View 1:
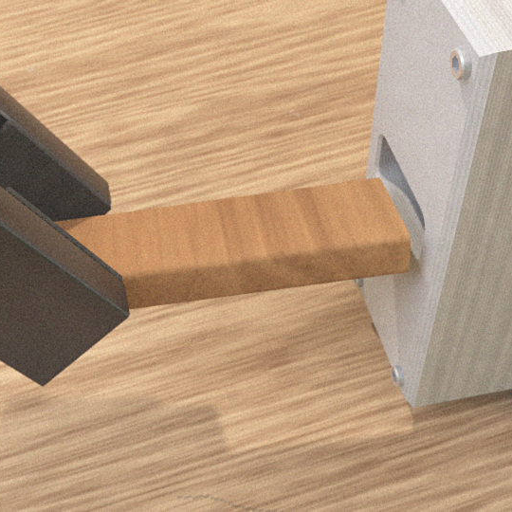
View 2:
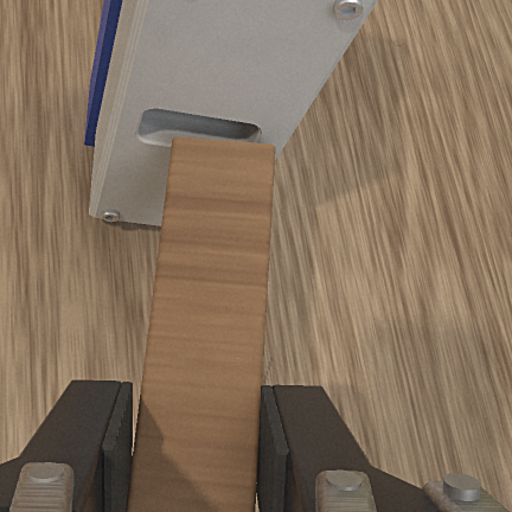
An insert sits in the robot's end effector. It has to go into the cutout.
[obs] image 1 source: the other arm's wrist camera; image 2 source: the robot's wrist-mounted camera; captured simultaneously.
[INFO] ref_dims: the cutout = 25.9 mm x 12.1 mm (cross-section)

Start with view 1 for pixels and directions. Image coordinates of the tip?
(393, 223)
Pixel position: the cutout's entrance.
(398, 195)
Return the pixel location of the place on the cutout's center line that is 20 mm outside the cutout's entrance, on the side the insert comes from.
(300, 213)
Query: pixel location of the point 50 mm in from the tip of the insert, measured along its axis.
(141, 257)
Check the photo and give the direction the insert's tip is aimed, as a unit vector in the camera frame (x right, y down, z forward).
[0.99, -0.13, -0.02]
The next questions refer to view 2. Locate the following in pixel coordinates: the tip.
(223, 151)
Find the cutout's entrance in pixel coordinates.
(198, 133)
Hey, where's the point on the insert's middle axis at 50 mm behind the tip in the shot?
(203, 368)
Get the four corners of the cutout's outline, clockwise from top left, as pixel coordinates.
(145, 108), (262, 127), (245, 156), (135, 140)
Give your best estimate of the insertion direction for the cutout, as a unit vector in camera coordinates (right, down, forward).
[0.02, -0.92, 0.40]
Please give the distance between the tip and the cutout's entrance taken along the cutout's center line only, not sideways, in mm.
3.0 mm
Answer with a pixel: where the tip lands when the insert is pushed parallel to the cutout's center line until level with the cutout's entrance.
(223, 140)
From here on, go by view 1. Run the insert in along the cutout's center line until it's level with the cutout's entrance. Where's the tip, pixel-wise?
(408, 220)
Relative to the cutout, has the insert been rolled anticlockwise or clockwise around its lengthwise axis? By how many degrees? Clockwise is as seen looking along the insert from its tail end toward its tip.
anticlockwise, 14°
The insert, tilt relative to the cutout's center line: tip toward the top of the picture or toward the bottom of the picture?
down
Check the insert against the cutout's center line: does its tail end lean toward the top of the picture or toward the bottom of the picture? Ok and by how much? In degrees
up, 3°
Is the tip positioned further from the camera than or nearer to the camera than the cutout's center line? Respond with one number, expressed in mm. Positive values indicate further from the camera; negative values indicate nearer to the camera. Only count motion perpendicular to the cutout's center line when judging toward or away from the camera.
-3.3
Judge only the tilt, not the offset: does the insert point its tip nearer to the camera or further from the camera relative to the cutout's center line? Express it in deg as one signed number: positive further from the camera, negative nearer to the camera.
-3
